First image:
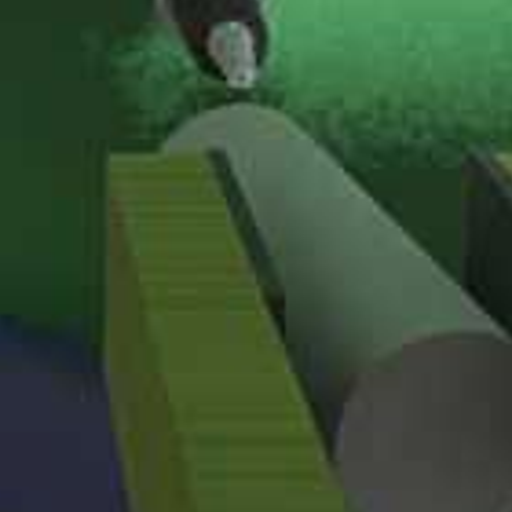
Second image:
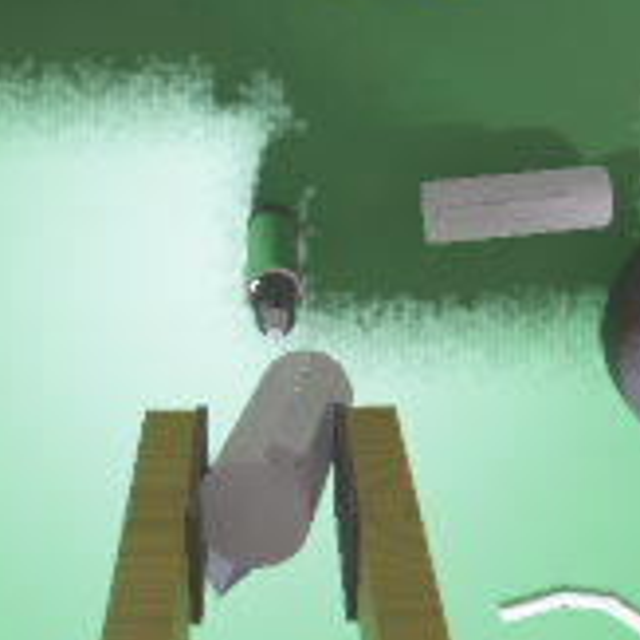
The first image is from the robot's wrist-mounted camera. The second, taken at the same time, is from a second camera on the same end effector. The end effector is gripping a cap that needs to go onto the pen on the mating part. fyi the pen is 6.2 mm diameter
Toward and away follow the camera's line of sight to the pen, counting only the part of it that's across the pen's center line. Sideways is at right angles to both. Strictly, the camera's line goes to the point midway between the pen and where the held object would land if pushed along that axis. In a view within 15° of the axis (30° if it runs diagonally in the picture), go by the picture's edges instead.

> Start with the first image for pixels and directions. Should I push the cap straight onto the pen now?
Not yet. Tilt the cap's back end 10° left and 4° closer to the camera, pivoting on its leading end. Shift the cap 2.9 mm right and 1.2 mm farther from the camera. Then slide it straight on.
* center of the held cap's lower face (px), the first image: (233, 190)
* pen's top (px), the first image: (242, 74)
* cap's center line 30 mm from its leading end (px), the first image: (432, 423)
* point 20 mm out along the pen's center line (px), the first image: (284, 182)
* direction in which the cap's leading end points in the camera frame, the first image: [-0.19, -0.22, 0.96]
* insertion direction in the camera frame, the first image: [0.00, -0.22, 0.98]
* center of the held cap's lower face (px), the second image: (306, 393)
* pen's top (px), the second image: (275, 334)
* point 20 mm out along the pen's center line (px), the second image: (277, 389)
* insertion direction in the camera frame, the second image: [0.00, -0.13, 0.99]
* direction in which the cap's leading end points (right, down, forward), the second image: [0.18, -0.13, 0.97]
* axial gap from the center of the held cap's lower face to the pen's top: 21.5 mm
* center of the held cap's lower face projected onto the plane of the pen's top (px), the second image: (300, 334)
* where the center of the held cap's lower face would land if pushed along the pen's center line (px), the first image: (194, 73)

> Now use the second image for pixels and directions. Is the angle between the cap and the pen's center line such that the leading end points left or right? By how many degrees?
right, 11°

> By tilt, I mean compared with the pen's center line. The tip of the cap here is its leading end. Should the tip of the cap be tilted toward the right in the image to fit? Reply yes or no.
no
